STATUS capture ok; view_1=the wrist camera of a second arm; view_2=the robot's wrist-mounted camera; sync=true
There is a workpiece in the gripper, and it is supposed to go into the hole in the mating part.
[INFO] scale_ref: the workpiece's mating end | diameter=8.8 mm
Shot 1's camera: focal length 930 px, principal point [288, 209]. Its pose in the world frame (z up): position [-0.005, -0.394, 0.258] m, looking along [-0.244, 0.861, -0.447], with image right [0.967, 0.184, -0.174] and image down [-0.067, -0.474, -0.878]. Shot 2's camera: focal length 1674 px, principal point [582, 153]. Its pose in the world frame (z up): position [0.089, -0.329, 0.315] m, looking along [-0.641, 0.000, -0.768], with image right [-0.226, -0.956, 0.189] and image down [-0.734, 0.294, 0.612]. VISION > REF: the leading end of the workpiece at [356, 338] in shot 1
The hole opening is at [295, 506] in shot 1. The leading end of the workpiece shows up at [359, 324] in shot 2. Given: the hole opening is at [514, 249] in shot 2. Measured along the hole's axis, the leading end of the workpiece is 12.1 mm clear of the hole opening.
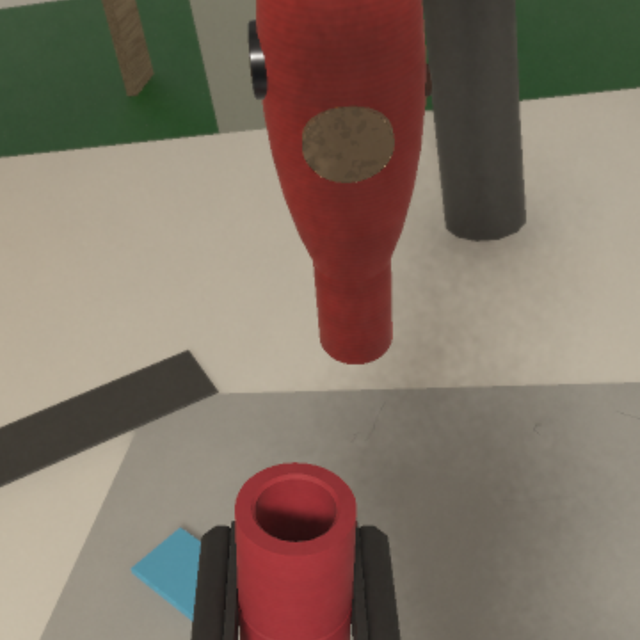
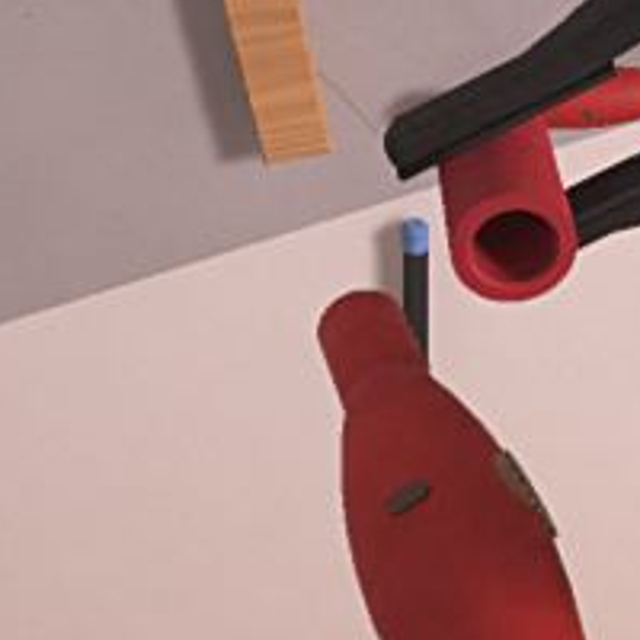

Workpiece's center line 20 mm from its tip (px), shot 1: [349, 209]
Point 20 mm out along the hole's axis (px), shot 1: [296, 365]
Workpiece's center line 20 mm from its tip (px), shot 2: [408, 445]
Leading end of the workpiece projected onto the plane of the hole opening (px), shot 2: [356, 260]
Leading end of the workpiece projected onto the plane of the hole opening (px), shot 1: [352, 416]
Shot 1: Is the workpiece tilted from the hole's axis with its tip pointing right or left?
Right
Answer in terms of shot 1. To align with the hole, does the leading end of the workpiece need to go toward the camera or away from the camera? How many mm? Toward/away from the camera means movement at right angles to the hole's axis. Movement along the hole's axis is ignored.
Toward, 15.4 mm
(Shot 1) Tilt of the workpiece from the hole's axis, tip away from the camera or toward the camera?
Away
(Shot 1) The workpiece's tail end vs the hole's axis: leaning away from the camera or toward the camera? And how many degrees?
Toward, 10°
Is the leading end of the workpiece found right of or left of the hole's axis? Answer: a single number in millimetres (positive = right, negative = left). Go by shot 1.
6.5
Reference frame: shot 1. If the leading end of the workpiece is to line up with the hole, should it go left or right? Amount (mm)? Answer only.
Left, 6.5 mm
